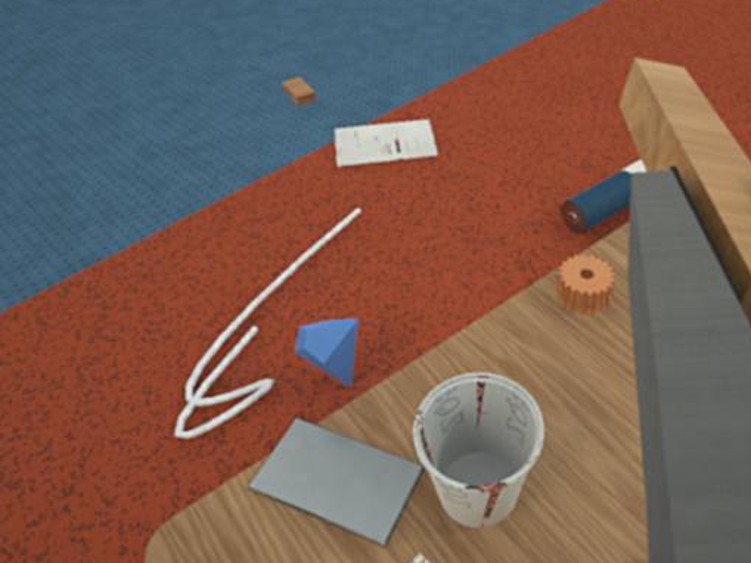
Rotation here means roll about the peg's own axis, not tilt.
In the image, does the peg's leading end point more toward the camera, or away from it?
Away
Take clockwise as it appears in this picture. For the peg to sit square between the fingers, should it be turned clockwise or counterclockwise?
Counterclockwise
